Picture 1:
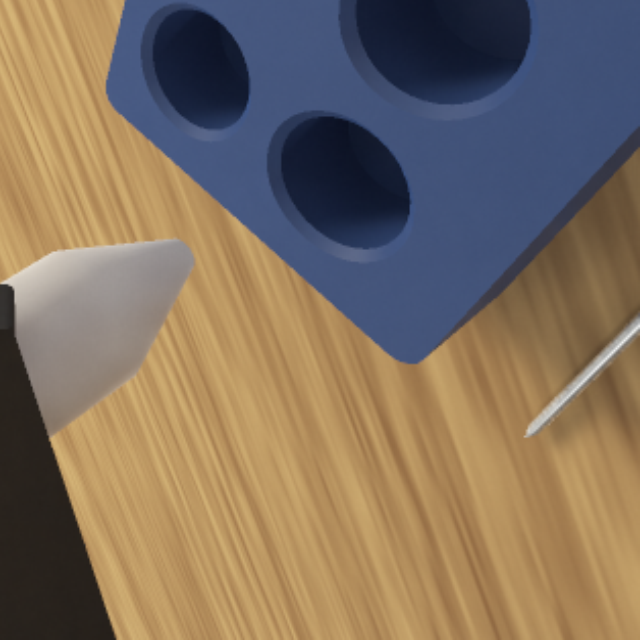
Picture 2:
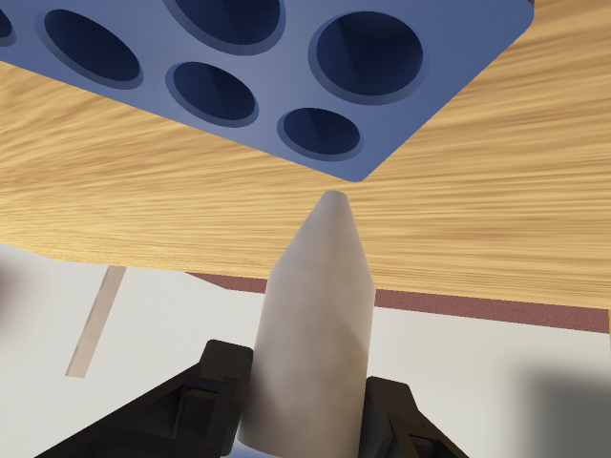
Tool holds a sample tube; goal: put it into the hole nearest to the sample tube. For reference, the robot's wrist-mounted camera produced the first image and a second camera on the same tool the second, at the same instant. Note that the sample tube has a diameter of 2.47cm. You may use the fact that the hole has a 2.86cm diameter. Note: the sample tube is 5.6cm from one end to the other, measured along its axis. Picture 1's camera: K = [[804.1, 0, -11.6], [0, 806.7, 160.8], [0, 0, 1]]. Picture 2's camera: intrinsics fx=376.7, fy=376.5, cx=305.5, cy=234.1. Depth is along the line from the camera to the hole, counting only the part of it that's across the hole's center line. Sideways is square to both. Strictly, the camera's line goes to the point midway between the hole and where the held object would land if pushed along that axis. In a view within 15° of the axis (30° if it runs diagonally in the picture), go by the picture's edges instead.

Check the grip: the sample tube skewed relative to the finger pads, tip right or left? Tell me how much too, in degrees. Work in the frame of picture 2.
left, 3°

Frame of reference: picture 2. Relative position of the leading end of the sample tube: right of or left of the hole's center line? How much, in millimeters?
left, 1.0 mm

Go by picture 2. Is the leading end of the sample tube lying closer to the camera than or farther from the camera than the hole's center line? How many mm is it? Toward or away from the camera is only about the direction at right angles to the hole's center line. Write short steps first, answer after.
Picture 2: tip at (335, 196), hole at (366, 64)
Picture 1: tip at (182, 253), hole at (334, 187)
Let g be the gap along the axis, d the offset away from picture 2's camera, and s the offset to the right in picture 2
s ≈ -1.0 mm
In picture 2 it looks 30.4 mm out along the axis: 0.72 g + 0.69 d = 30.4
In picture 1 it looks -4.6 mm across the axis (down is positive): -0.81 d + 0.59 s = -4.6
Solving: g = 37.5 mm, d = 5.0 mm
=> farther, 5.0 mm

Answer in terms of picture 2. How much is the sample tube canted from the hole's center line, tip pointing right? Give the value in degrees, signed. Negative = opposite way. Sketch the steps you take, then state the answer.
Tip at (335, 196)
50 mm back along its center line: (301, 413)
If it were straight, that would be at (289, 411)
The difference has a component of 12.0 px right
At about 4.84 px/mm, that's 12.0 / 4.84 = 2.5 mm
Its rear end leans asin(2.5 / 50) = 3° that way, so its tip points left
=> -3
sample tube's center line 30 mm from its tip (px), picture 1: (53, 339)
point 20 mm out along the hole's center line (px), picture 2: (354, 126)
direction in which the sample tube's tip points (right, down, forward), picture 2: [0.16, -0.93, 0.32]
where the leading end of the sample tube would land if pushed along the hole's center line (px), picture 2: (360, 77)
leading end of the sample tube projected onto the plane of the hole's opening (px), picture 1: (313, 172)
